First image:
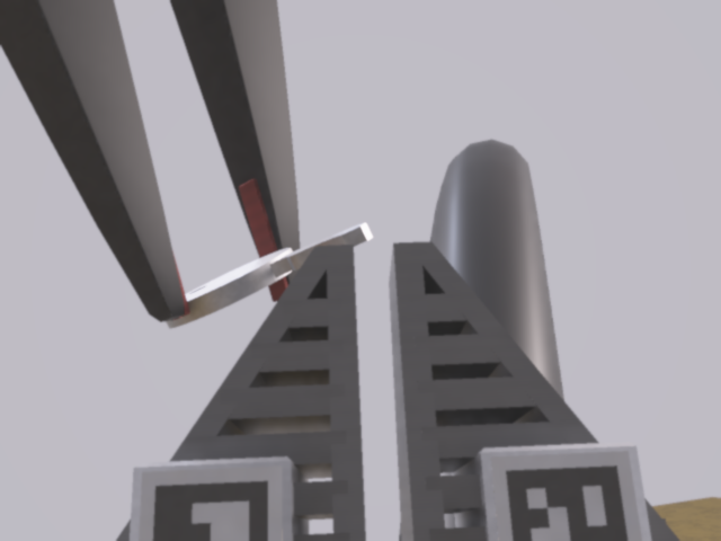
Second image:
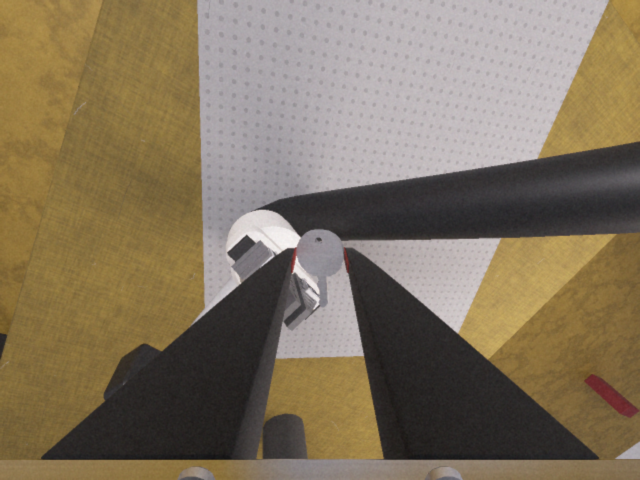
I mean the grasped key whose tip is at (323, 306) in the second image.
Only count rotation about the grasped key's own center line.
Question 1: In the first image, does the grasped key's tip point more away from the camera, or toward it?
Toward

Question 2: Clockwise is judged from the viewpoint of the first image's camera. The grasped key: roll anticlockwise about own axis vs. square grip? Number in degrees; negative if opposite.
15.6

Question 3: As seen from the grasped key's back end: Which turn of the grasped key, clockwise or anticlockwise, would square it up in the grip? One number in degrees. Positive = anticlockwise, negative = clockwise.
15.6

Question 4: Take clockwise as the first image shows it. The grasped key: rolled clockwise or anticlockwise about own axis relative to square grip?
Anticlockwise

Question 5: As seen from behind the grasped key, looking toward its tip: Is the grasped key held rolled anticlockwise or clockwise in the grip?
Clockwise
